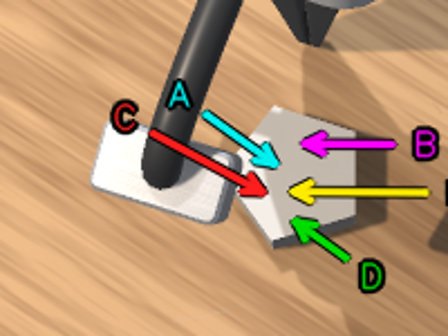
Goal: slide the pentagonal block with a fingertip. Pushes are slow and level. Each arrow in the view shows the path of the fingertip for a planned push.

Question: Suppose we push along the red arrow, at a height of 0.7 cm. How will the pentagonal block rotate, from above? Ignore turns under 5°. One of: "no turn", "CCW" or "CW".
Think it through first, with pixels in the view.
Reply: The push goes from [152, 133] to [262, 192].
In the view, it goes mostly right.
The center of mass is at [296, 178].
The push's line passes below the center of mass.
Pushing right, below the center of mass, turns it counterclockwise.
Answer: CCW
